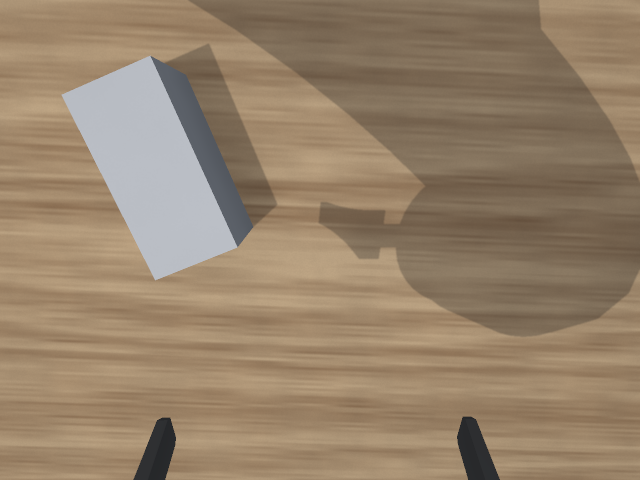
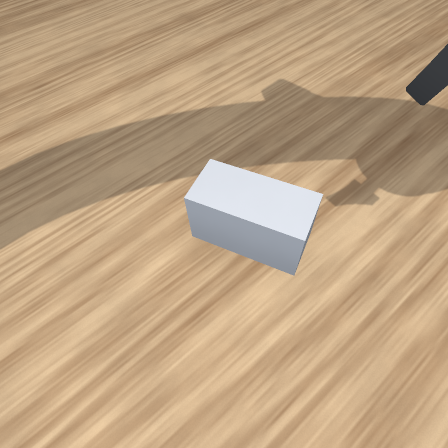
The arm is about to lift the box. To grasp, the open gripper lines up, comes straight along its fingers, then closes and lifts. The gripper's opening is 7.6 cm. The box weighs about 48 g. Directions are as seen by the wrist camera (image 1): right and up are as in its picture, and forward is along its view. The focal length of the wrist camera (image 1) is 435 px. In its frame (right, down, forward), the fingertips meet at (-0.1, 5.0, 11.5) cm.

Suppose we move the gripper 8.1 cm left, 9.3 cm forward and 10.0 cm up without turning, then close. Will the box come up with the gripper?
Yes
